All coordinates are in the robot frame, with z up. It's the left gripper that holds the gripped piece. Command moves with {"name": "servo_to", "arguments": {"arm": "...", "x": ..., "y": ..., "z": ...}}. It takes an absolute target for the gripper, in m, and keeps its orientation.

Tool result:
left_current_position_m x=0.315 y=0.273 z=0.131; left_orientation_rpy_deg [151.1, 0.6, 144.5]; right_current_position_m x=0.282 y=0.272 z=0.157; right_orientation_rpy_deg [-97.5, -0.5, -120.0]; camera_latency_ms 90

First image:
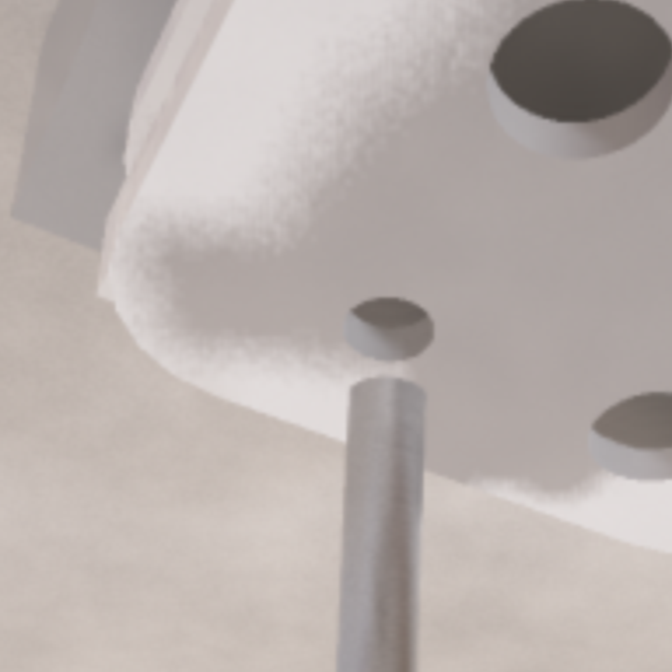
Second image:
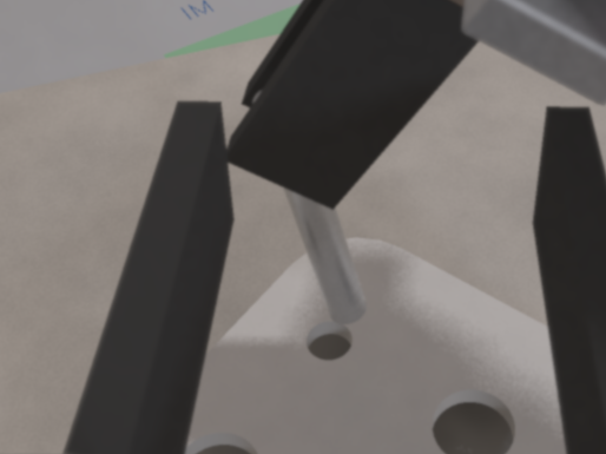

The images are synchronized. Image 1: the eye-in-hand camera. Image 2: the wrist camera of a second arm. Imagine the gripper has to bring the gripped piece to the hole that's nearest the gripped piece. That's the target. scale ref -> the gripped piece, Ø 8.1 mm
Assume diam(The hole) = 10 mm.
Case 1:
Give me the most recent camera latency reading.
90 ms
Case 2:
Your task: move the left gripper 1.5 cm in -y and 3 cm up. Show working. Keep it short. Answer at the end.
Now at x=0.315 y=0.273 z=0.131
Move by x=0.000 y=-0.015 z=0.030
x: 0.315 + 0.000 = 0.315
y: 0.273 - 0.015 = 0.258
z: 0.131 + 0.030 = 0.161
Answer: {"name": "servo_to", "arguments": {"arm": "left", "x": 0.315, "y": 0.258, "z": 0.161}}
